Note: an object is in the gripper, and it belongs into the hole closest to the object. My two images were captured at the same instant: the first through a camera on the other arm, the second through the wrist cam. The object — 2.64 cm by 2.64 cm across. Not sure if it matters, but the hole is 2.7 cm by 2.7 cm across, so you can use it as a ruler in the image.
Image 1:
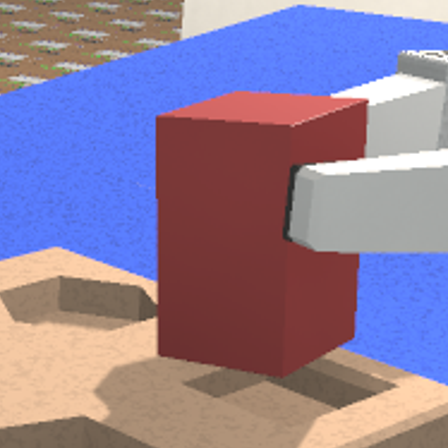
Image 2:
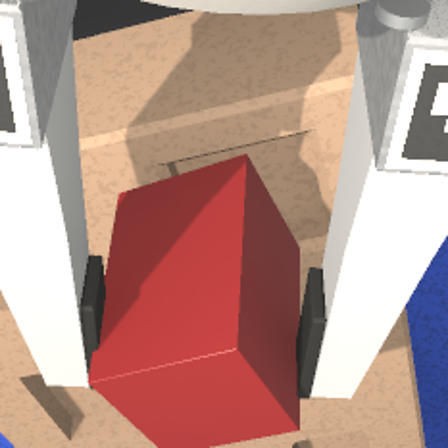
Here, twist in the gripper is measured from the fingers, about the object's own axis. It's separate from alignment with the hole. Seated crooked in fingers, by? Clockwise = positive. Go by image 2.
-28°

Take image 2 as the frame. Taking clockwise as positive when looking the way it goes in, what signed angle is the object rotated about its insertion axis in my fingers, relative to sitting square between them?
-28°

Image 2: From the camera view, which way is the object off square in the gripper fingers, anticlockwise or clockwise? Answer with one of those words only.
anticlockwise

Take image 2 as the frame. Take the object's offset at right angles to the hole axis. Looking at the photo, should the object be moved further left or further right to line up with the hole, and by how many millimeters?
Further right, 8 mm

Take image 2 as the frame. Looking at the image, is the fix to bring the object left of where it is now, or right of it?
The fix is to bring it right.

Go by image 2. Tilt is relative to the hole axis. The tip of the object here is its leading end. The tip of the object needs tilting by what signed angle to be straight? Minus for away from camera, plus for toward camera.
-2°

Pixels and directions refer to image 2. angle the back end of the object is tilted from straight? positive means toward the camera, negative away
-2°

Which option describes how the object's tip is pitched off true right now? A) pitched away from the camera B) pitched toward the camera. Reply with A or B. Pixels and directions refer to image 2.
B

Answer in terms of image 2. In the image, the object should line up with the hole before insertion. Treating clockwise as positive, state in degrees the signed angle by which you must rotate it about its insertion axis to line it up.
+10°

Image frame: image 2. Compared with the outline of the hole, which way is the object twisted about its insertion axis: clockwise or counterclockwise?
It's twisted counterclockwise.

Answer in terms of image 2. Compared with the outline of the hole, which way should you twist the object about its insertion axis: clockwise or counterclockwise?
Twist it clockwise.

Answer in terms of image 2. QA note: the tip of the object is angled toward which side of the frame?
Right
